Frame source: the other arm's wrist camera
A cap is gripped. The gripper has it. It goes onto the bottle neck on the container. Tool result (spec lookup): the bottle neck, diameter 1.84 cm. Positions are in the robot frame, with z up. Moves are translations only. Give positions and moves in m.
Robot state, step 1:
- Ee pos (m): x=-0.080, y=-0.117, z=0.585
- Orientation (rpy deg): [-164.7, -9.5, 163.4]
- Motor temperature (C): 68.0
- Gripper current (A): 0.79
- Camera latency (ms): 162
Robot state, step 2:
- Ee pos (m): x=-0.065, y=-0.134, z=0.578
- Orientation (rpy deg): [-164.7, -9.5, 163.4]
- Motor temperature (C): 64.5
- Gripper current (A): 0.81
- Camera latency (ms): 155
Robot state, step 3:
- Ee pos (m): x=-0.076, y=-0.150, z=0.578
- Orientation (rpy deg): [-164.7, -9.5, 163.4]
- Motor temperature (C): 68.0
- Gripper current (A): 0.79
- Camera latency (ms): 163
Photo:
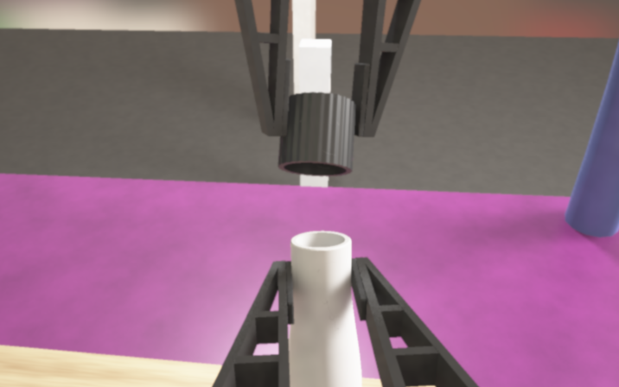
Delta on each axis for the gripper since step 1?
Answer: x=0.004, y=-0.033, z=-0.007
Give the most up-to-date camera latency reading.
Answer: 163 ms
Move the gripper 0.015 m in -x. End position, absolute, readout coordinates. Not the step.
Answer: x=-0.091, y=-0.150, z=0.578
